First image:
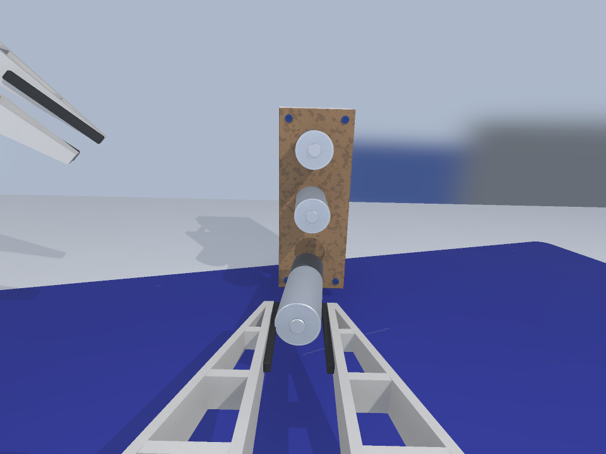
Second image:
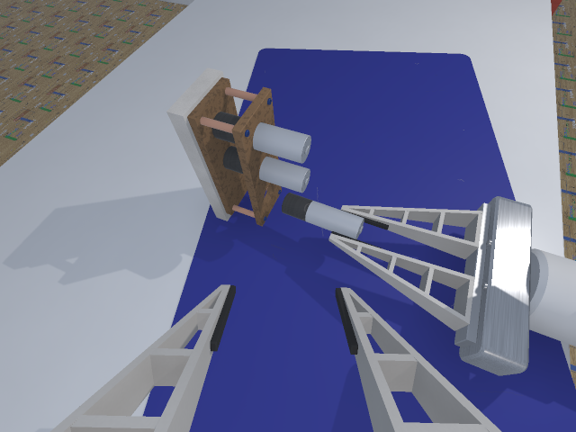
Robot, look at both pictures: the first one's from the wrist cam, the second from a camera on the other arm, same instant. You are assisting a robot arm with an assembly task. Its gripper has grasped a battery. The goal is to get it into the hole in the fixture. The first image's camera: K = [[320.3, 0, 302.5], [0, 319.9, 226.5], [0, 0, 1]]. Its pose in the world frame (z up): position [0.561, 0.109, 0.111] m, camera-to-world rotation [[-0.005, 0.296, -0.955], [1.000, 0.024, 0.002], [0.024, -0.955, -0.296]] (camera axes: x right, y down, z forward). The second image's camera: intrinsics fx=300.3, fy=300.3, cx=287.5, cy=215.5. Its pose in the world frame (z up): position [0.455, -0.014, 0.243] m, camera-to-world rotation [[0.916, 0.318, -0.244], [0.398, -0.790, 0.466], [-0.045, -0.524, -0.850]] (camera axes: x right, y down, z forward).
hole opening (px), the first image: (309, 251)
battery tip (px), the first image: (307, 267)
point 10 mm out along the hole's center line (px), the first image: (309, 257)
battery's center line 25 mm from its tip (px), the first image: (304, 284)
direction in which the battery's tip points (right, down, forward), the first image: [0.07, -0.22, 0.97]
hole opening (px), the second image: (269, 193)
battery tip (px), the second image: (286, 202)
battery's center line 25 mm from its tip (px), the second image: (313, 212)
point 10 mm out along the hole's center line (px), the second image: (279, 196)
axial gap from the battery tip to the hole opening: 16.5 mm
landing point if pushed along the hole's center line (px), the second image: (268, 196)
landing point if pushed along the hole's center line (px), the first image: (307, 256)
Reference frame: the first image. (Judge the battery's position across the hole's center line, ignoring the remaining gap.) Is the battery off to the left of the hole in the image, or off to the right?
It's off to the left.
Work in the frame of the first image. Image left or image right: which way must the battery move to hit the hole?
Image right
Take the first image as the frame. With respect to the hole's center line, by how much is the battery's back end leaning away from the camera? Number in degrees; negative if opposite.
-4.5
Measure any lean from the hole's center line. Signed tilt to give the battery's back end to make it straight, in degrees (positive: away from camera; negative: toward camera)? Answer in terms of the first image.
+4.5°
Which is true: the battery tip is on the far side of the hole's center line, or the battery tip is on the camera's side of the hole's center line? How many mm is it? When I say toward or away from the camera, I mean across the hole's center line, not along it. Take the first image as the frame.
3.4 mm to the far side
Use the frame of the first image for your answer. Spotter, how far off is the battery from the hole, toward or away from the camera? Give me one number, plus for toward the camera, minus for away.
-3.4 mm
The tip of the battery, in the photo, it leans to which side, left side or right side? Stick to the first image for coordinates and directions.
right
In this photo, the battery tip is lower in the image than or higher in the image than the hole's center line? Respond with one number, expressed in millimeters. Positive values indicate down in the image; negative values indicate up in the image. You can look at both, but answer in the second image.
2.8
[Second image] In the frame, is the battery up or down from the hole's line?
It's down from the line in the frame.
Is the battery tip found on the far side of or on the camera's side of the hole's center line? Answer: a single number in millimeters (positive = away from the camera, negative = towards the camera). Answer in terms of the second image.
2.3
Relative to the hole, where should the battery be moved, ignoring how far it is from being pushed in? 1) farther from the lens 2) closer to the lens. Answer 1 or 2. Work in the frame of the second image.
2
